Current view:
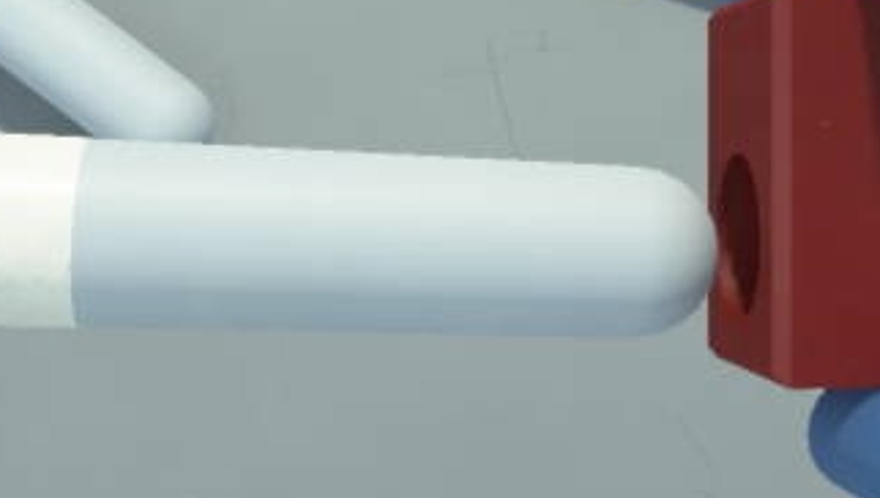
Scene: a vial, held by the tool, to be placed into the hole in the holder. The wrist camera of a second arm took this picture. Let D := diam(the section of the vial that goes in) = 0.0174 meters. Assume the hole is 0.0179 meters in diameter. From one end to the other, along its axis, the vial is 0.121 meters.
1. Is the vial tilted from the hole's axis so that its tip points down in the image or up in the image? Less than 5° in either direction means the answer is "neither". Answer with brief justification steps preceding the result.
Tip at [714, 255]
50 mm back along its center line: [198, 236]
If it were straight, that would be at [197, 262]
The difference has a component of 25.4 px up in the image
At about 10.67 px/mm, that's 25.4 / 10.67 = 2.4 mm
Its tail end leans asin(2.4 / 50) = 3° that way, so its tip points down in the image
Final answer: neither
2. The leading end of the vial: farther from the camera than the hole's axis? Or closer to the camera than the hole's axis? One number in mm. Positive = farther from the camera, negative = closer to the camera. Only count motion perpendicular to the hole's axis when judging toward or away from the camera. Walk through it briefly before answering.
Tip at [714, 255], hole at [737, 238]
Gap along the axis ≈ 3.0 mm
Pushed straight in, it lands at [742, 255]
Its miss has a component of 5.3 px closer to the camera
Scale that way ≈ 2.47 px/mm
Offset = 5.3 / 2.47 = 2.1 mm
Final answer: -2.1
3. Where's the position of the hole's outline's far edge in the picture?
[716, 238]
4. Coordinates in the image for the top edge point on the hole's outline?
[736, 152]
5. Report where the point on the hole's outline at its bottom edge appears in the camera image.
[738, 323]
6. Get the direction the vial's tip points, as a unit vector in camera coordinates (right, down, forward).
[0.96, 0.05, 0.28]
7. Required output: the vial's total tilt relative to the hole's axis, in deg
3°
